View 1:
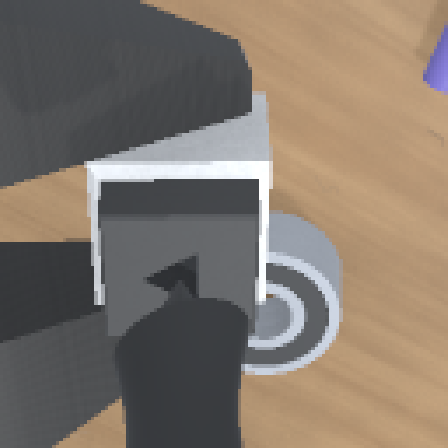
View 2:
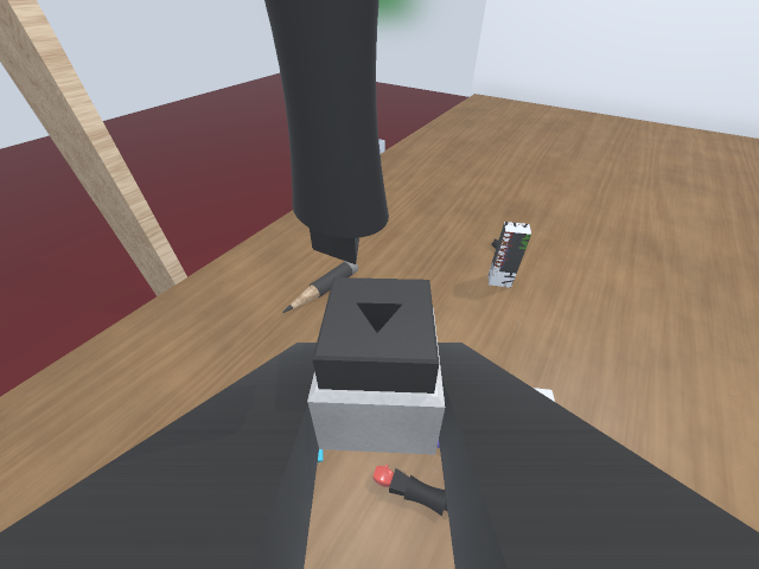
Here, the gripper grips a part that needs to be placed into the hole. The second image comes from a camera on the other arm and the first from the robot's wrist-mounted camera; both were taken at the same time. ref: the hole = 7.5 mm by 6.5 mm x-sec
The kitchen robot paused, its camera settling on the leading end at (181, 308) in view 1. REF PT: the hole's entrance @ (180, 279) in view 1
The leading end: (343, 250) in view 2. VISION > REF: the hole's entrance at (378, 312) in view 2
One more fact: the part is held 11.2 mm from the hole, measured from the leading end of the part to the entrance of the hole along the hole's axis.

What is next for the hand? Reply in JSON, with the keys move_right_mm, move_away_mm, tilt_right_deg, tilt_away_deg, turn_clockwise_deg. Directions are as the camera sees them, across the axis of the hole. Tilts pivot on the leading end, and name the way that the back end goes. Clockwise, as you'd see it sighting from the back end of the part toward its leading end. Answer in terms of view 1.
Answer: {"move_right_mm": -0.1, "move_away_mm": 4.7, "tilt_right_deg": 0, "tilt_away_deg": 0, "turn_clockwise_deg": 32}
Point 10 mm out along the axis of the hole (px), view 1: (180, 335)
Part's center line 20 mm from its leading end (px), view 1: (182, 435)
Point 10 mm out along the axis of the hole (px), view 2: (377, 258)
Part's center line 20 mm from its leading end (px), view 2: (327, 75)
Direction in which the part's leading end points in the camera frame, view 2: [0.01, 0.78, 0.62]
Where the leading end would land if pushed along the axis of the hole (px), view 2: (348, 311)
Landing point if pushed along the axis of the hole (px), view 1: (180, 245)
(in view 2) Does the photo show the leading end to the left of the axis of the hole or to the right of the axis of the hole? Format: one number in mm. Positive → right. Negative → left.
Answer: -4.6
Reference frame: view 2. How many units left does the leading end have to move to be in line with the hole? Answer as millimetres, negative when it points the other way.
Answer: -4.6
